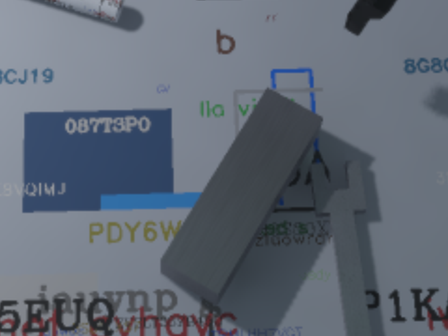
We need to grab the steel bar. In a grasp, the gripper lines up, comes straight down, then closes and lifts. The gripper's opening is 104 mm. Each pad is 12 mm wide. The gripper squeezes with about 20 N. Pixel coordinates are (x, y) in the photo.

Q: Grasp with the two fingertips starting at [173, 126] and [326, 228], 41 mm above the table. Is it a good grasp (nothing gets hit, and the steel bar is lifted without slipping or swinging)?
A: No.
